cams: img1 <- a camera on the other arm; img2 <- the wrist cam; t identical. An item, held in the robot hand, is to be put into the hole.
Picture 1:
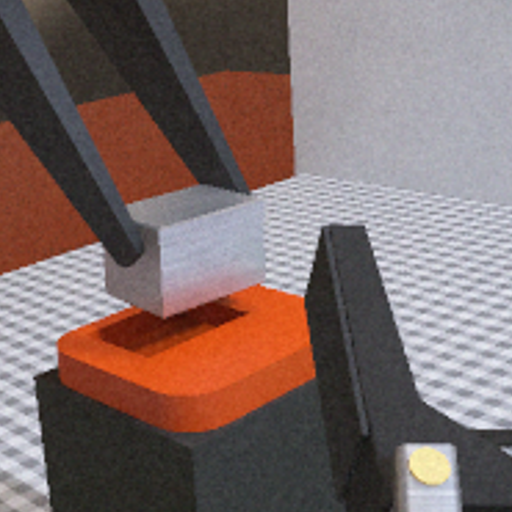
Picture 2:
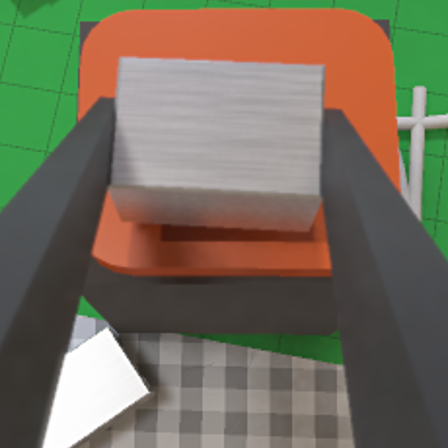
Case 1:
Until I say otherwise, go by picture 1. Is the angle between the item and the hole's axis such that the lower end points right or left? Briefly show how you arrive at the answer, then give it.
Lower end at [186, 289]
20 mm back along its center line: [183, 223]
If it were straight, that would be at [180, 223]
The difference has a component of 2.3 px right
At about 3.58 px/mm, that's 2.3 / 3.58 = 0.6 mm
Its top leans asin(0.6 / 20) = 2° that way, so its lower end points left
=> Left
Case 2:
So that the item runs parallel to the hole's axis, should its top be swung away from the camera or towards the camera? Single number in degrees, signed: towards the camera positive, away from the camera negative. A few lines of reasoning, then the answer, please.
If it were straight, the item would be seen about 70° from end-on
It's seen about 69° from end-on
Its top leans 70 - 69 = 1° towards the camera, so its lower end points away from the camera
=> -1
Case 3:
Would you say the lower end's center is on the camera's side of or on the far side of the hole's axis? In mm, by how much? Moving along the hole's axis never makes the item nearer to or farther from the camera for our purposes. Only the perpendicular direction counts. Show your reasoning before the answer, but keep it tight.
Picture 1: lower end at [186, 289], hole at [167, 323]
Picture 2: lower end at [217, 168], hole at [251, 181]
Let g be the gap along the axis, d the offset away from picture 1's camera, and s the offset to the right in picture 1
s ≈ 6.0 mm
In picture 1 it looks 9.3 mm out along the axis: 0.93 g + 0.38 d = 9.3
In picture 2 it looks 1.3 mm out along the axis: 0.27 g - 0.83 d + 0.48 s = 1.3
Solving: g = 8.1 mm, d = 4.6 mm
=> Far side, 4.6 mm
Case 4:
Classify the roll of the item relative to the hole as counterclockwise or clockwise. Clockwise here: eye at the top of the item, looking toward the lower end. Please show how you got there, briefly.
Across its lower end, its midline runs from [136, 307] to [233, 273]
Matched to the hole, that would run from [138, 308] to [230, 272]
So it's rolled about 3° clockwise
=> Clockwise
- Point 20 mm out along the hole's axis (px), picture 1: [162, 257]
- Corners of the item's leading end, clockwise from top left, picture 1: [109, 296], [205, 264], [262, 283], [164, 318]
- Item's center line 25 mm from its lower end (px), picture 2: [217, 125]
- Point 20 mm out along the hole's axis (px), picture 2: [257, 154]
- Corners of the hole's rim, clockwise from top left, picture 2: [162, 123], [340, 123], [344, 242], [160, 241]
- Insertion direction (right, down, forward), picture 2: [0.04, 0.25, 0.97]
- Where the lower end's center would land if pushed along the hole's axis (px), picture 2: [216, 178]
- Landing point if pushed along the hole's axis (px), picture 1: [188, 316]
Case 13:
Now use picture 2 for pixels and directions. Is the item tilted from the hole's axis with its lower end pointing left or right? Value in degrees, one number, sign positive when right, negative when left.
1
